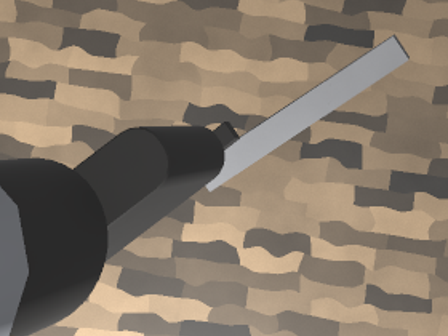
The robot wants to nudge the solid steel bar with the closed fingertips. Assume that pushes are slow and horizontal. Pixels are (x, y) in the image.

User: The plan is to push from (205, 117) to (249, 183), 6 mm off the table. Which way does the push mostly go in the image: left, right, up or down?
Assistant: down

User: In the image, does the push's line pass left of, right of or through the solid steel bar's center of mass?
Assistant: Left of it

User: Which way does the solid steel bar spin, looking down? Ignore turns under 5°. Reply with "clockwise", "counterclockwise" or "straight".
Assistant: counterclockwise
